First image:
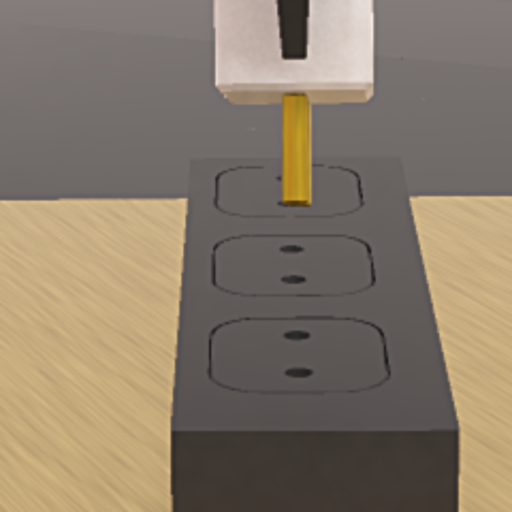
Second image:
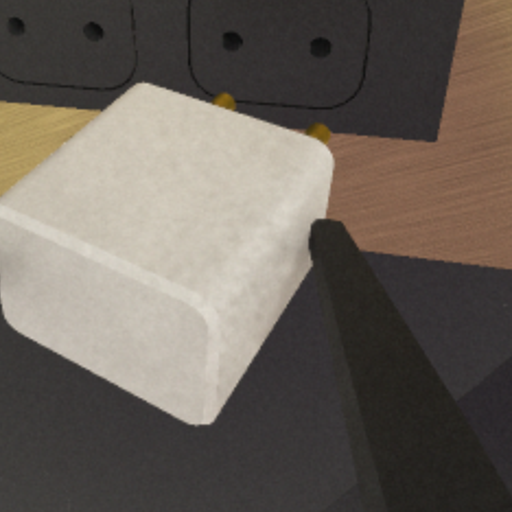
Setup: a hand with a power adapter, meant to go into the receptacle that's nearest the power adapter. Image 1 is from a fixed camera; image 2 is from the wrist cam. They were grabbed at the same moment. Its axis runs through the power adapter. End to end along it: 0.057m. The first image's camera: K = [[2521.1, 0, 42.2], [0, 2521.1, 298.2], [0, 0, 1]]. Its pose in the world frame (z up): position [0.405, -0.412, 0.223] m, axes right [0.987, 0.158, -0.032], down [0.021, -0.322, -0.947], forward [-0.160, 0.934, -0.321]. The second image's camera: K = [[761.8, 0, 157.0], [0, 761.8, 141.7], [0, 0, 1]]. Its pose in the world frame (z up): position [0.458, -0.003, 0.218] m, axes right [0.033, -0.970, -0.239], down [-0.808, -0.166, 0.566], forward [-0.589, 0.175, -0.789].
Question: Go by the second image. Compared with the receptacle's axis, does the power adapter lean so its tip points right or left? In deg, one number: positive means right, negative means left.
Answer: 18
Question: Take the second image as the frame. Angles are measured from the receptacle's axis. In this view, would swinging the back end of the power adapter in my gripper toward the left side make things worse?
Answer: Yes
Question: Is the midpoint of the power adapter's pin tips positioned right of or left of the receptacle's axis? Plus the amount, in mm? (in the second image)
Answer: 2.6 mm right
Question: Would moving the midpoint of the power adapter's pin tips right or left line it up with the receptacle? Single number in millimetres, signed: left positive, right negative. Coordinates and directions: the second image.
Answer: 2.6
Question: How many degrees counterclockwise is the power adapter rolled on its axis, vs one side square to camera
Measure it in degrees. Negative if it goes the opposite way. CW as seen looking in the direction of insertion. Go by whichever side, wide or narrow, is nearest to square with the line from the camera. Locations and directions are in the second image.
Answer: 29
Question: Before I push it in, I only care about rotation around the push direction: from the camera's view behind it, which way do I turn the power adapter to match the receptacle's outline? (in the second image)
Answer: Counterclockwise
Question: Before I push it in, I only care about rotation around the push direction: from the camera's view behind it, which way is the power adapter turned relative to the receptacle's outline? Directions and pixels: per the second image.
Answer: Clockwise
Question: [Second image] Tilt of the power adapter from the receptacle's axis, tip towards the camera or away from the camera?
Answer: towards
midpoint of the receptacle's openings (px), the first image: (297, 353)
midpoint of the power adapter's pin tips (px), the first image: (297, 205)
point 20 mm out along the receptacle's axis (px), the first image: (297, 244)
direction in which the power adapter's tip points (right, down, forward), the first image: [0.01, 1.00, 0.01]
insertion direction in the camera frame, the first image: [0.03, 0.95, 0.32]
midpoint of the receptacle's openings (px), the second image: (275, 44)
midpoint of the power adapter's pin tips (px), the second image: (272, 116)
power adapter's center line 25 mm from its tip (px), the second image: (206, 190)
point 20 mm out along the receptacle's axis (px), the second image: (263, 92)
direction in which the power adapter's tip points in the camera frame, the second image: [0.53, -0.51, 0.68]
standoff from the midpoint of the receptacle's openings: 27.9 mm
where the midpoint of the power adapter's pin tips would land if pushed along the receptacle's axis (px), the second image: (287, 46)
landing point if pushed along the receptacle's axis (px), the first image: (296, 358)
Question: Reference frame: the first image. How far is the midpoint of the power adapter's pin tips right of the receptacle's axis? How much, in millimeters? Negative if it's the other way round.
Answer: -0.1
